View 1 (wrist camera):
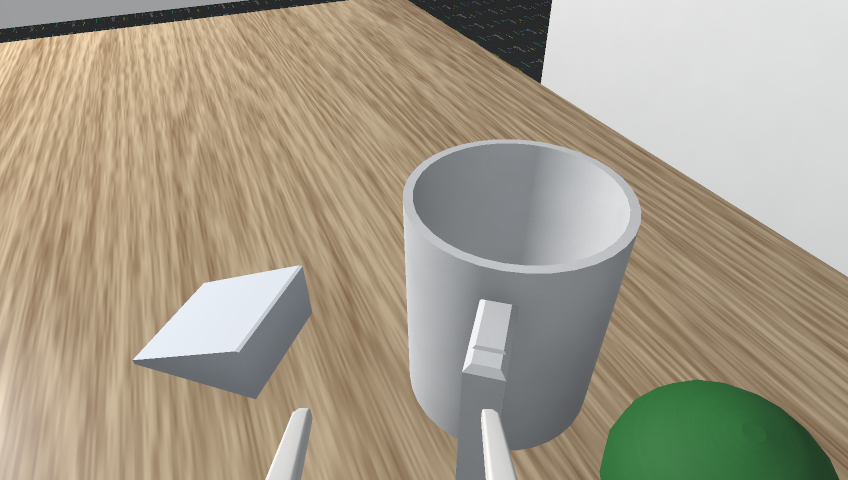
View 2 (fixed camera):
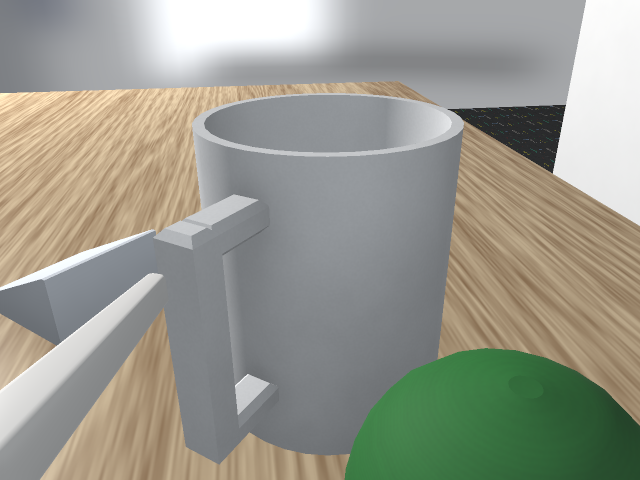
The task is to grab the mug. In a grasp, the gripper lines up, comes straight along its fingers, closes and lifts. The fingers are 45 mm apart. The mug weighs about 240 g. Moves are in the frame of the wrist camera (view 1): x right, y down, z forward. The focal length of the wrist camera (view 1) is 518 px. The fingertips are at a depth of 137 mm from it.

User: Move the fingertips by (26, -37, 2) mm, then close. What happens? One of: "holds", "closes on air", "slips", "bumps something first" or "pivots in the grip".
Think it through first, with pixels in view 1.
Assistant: Open fingertips: (408, 272) and (576, 272)
Their height above the table: 106 mm
Way in: clear.
Between the pads: nothing. They close 16 mm to the side of it.
Answer: closes on air

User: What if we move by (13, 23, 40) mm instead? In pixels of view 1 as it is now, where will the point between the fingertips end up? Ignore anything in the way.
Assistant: (442, 443)
